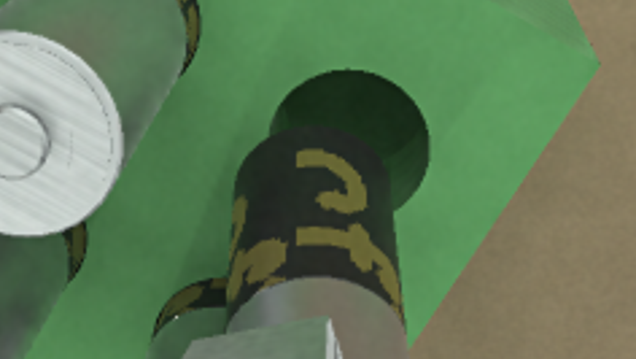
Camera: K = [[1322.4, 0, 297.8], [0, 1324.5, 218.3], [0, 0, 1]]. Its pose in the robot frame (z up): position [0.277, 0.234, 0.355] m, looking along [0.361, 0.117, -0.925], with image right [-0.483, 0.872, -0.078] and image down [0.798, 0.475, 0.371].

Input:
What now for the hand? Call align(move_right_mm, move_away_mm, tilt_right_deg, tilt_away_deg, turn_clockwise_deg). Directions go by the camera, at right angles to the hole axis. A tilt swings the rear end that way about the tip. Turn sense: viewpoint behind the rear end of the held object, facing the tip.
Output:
align(2.6, -4.1, -6, -12, 0)
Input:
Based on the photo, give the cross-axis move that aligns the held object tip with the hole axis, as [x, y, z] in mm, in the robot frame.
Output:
[-4.7, 1.0, 0.0]
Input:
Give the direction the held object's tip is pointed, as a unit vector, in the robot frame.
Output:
[-0.15, -0.17, -0.97]
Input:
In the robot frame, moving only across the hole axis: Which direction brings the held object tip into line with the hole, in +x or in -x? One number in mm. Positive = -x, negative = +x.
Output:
+4.7
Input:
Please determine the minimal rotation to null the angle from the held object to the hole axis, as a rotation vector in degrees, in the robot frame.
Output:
[10, -9, 0]
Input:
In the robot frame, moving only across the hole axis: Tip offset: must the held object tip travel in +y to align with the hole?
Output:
Yes
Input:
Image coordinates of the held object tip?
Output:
[312, 191]
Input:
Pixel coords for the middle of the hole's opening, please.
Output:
[348, 148]
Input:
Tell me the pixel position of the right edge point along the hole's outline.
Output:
[428, 162]
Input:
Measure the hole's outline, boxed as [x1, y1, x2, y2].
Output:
[267, 70, 429, 223]
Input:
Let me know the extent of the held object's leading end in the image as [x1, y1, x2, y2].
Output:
[234, 123, 389, 254]
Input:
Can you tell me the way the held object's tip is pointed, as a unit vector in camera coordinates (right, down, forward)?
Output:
[0.00, -0.56, 0.83]
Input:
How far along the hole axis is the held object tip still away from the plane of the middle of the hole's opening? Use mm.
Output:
1.6 mm
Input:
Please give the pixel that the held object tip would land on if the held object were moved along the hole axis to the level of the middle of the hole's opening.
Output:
[313, 185]
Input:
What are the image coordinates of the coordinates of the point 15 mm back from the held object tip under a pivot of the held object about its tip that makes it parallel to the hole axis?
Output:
[299, 256]
